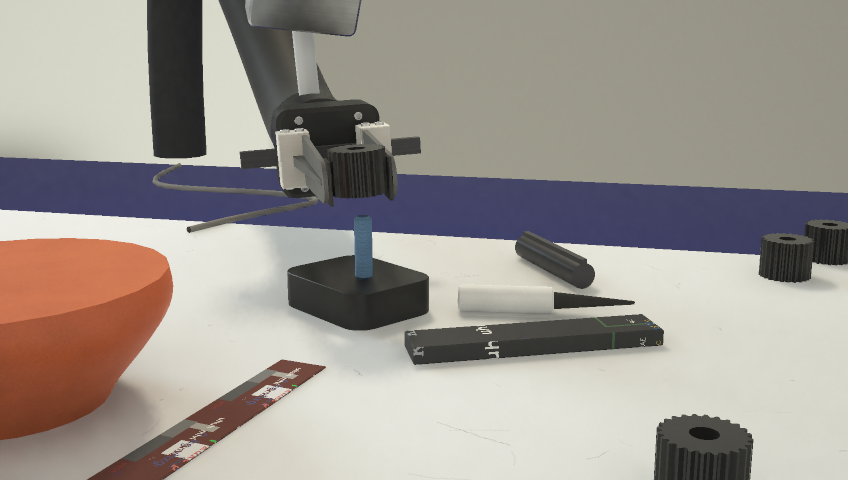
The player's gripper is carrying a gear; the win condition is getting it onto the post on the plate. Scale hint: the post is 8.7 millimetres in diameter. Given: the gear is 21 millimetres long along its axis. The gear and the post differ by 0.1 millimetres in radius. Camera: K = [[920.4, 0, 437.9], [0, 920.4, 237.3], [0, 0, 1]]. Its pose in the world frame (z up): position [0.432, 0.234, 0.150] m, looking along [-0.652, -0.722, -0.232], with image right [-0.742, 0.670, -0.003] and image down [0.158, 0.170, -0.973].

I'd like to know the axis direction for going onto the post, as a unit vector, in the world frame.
[0.00, 0.00, -1.00]

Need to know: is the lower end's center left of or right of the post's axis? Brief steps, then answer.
Lower end at (359, 192), post at (362, 216)
Gap along the axis ≈ 11.1 mm
Pushed straight on, it lands at (359, 215)
Its miss has a component of 3.1 px left
Scale that way ≈ 2.08 px/mm
Offset = 3.1 / 2.08 = 1.5 mm
Answer: left

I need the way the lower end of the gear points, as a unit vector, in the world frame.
[-0.04, 0.02, -1.00]

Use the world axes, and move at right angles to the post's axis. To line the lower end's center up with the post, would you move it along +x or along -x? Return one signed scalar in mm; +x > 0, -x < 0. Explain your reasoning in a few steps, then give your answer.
Move right ≈ 1.5 mm, along [-0.80, 0.60, 0.00]
Move farther from the camera ≈ -1.9 mm, along [-0.60, -0.80, 0.00]
x: 1.5 × -0.8 + -1.9 × -0.6 = -0.1 mm
Answer: -0.1

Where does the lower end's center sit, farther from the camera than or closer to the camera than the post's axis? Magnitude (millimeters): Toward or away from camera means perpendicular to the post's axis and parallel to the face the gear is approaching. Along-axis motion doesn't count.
Unclear from this view: somewhere between 2.0 mm closer and 8.0 mm farther. I'd look again from closer, or from another side.

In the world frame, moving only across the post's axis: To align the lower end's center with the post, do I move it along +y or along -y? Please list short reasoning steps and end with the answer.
Move right ≈ 1.5 mm, along [-0.80, 0.60, 0.00]
Move farther from the camera ≈ -1.9 mm, along [-0.60, -0.80, 0.00]
y: 1.5 × 0.6 + -1.9 × -0.8 = 2.4 mm
Answer: +y
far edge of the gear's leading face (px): (359, 187)
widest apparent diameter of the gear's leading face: 52 px
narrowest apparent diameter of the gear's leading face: 10 px
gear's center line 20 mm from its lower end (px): (356, 151)
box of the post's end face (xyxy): [356, 214, 368, 217]
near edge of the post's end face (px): (362, 217)
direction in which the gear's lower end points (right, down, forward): [0.05, 0.97, 0.24]
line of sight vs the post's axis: 78 degrees
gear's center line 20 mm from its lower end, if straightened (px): (358, 151)
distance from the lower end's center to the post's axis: 2.4 mm
